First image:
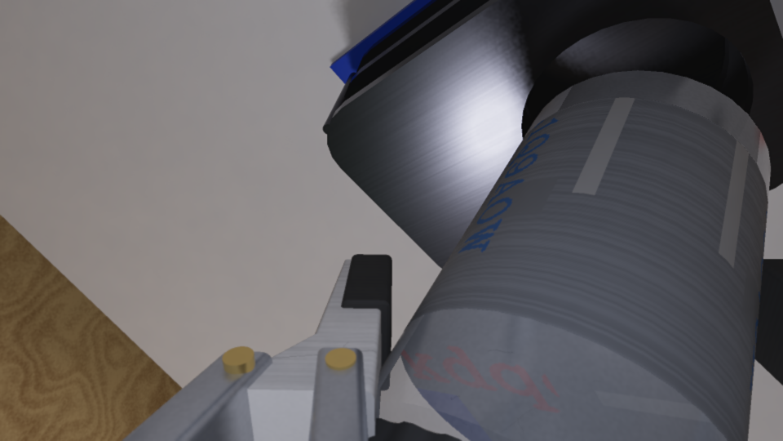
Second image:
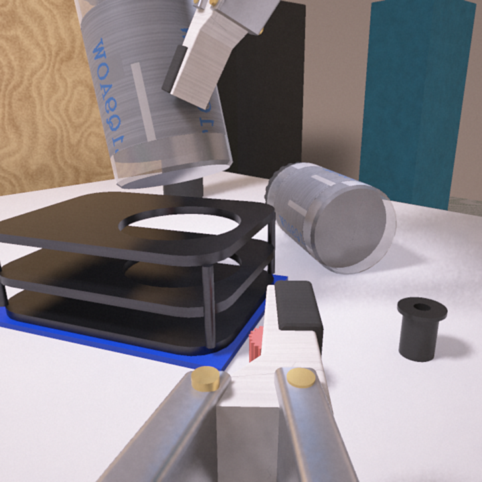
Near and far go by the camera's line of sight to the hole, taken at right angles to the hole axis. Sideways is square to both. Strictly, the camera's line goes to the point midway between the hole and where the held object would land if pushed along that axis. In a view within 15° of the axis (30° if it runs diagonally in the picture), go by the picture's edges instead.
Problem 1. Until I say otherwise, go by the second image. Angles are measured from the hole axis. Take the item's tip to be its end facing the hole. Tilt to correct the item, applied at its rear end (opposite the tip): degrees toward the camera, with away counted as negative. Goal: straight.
17°
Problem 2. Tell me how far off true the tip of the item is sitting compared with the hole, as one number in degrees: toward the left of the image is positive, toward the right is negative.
-9°
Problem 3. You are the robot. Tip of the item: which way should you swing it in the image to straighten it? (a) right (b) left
b
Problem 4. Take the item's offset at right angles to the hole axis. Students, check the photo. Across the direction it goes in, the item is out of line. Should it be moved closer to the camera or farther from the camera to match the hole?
Closer
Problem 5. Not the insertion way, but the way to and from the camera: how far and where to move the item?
1 mm closer to the camera
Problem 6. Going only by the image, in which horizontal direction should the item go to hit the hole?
Rightward
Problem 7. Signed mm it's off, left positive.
1 mm
